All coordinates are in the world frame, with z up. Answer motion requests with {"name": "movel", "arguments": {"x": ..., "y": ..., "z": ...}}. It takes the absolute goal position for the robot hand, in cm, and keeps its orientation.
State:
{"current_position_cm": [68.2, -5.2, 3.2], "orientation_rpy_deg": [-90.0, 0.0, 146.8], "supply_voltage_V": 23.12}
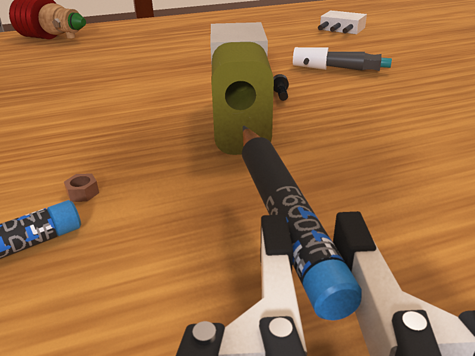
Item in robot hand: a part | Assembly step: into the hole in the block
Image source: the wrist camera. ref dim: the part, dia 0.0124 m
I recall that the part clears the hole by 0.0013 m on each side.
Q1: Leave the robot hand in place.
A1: {"name": "movel", "arguments": {"x": 68.2, "y": -5.2, "z": 3.2}}
